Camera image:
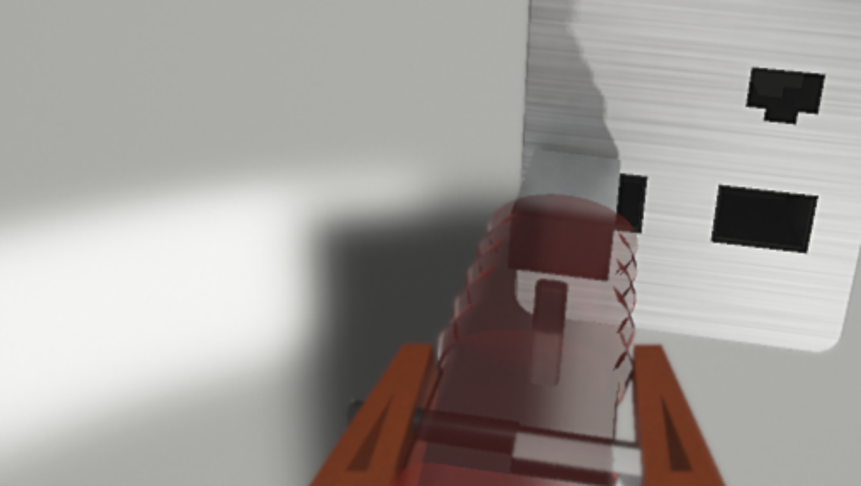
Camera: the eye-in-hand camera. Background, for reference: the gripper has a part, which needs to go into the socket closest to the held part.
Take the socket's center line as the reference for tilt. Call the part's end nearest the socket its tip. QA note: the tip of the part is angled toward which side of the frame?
Left
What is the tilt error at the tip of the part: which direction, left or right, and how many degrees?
Left, 2°
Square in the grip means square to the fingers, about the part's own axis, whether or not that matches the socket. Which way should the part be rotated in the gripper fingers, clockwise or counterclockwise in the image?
Counterclockwise
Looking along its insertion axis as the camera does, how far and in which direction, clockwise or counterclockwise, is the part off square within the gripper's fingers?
It's 5° clockwise off square in the fingers.
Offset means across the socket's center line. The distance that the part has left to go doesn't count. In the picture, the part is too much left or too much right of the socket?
Too much left
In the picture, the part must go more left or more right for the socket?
More right
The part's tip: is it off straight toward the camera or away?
Toward, by 3°.
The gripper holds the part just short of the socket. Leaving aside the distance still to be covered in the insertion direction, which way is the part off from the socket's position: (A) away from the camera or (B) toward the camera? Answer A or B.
B
